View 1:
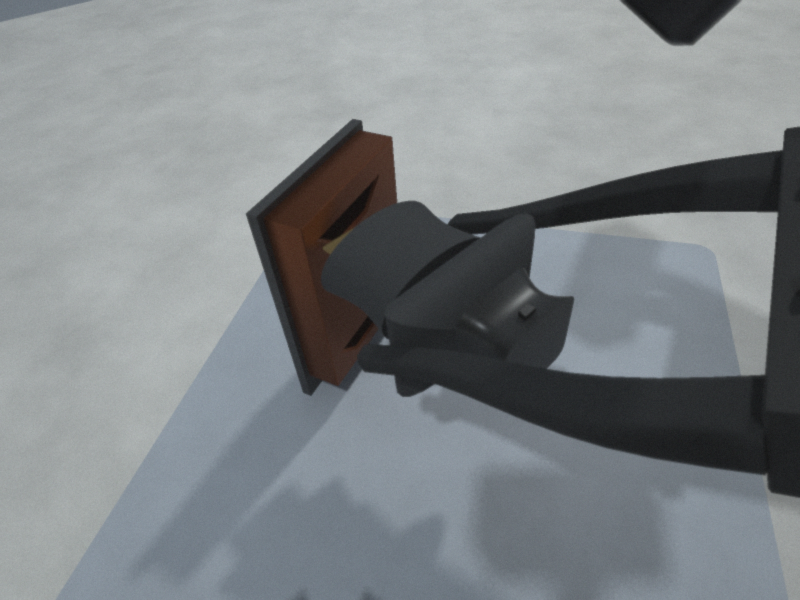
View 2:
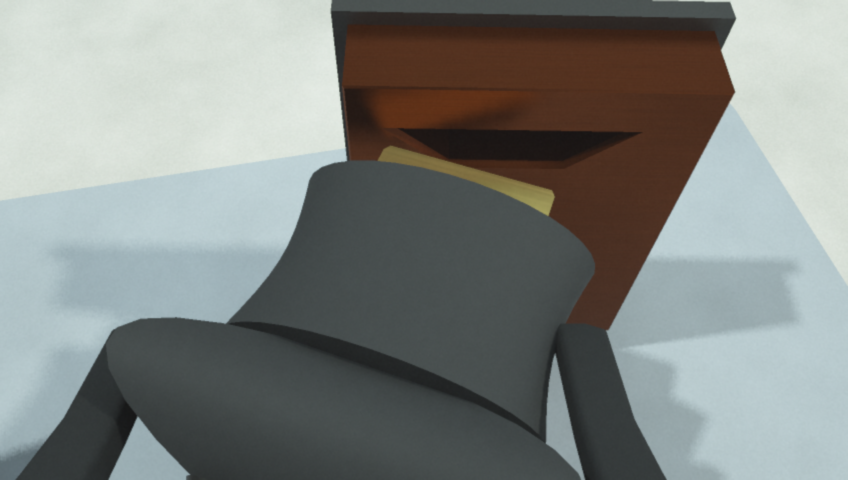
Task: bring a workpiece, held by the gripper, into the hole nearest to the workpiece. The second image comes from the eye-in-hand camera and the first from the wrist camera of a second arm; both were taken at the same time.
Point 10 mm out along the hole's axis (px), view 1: [375, 223]
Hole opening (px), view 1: [351, 216]
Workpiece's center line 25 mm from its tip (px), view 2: [417, 295]
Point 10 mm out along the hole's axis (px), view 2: [512, 195]
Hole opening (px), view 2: [508, 149]
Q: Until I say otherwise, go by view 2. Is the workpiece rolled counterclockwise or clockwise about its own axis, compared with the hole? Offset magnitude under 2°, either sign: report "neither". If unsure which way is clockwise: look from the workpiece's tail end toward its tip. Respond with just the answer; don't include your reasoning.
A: neither
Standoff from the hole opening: 6 mm
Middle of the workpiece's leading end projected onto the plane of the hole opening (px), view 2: [467, 149]
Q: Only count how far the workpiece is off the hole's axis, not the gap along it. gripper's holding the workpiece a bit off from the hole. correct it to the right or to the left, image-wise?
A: to the right
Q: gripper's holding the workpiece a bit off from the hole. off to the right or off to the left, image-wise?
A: to the left
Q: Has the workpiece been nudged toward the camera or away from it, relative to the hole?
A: Toward it
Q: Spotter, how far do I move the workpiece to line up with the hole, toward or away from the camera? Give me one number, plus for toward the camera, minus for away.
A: -1 mm
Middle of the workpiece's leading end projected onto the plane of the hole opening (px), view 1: [341, 228]
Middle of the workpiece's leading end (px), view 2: [468, 175]
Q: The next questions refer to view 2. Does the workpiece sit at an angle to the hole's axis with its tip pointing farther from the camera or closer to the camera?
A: Farther
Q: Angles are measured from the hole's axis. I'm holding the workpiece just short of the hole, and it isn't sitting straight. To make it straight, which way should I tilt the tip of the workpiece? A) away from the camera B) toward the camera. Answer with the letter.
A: B
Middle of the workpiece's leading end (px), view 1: [355, 232]
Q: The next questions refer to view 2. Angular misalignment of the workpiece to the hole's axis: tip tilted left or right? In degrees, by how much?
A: 20° right
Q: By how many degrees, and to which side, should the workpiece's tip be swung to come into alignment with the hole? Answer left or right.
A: 20 degrees, left
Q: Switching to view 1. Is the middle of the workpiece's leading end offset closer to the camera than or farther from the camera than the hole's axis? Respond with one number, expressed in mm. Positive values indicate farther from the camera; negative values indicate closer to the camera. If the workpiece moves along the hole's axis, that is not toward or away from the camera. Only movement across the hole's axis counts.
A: -5
